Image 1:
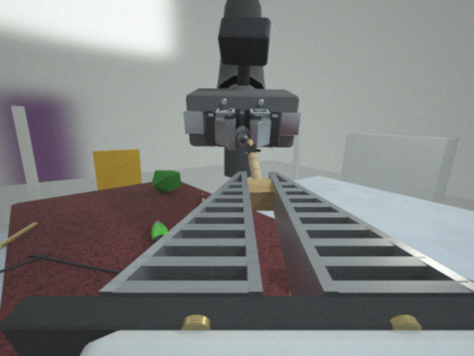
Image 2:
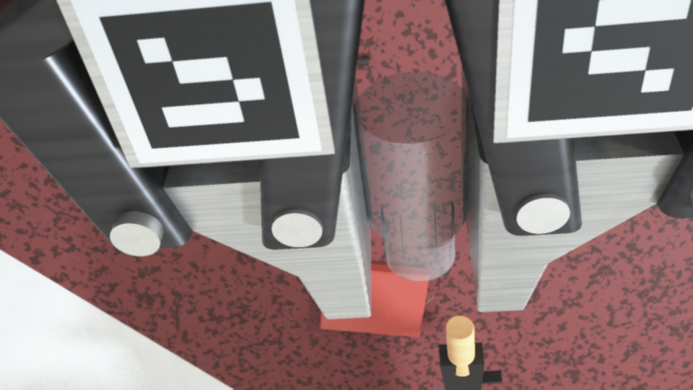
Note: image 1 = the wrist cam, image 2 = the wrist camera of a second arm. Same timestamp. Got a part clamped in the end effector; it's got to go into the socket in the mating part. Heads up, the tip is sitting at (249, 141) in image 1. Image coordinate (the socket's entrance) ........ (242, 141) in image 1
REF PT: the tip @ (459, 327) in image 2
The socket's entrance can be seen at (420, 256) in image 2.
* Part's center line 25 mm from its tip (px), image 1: (252, 157)
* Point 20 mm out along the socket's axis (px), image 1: (243, 151)
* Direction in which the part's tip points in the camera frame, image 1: [-0.02, -0.52, 0.86]
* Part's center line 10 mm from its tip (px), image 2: (461, 363)
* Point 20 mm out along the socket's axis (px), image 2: (425, 345)
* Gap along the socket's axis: 11 mm
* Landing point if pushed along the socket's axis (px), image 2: (459, 275)
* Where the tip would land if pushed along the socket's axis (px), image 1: (249, 137)
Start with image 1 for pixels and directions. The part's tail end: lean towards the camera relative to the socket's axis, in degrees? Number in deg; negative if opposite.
-4
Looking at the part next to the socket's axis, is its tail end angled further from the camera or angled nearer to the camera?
Further
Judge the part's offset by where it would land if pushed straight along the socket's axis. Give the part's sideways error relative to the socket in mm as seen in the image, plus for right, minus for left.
+5 mm
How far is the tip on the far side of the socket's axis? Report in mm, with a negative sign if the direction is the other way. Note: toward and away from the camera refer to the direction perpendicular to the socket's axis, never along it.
-3
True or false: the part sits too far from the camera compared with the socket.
False
